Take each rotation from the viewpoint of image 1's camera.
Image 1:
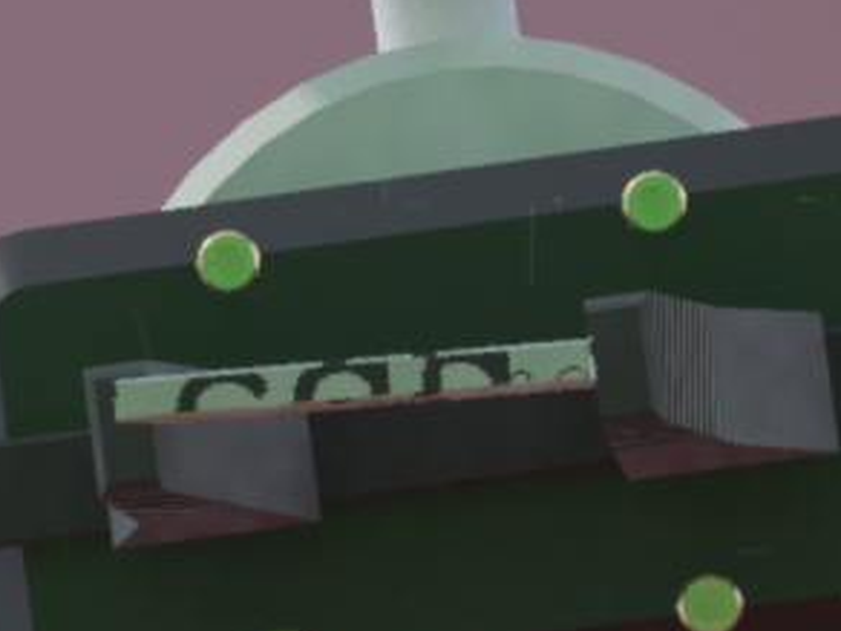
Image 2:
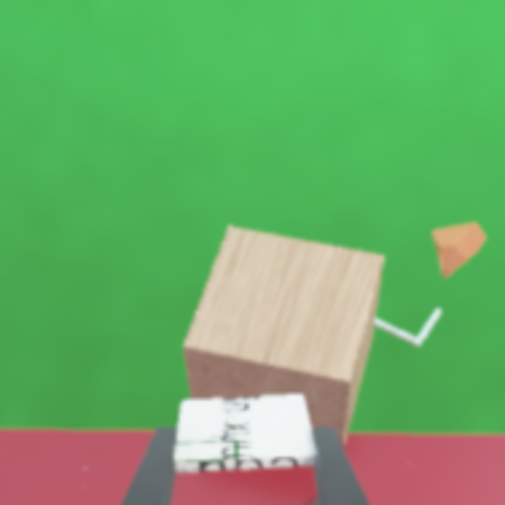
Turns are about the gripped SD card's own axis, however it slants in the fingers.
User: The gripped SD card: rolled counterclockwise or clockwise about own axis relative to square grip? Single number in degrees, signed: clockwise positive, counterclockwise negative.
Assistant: 3
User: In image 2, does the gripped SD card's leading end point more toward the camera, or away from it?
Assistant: Away
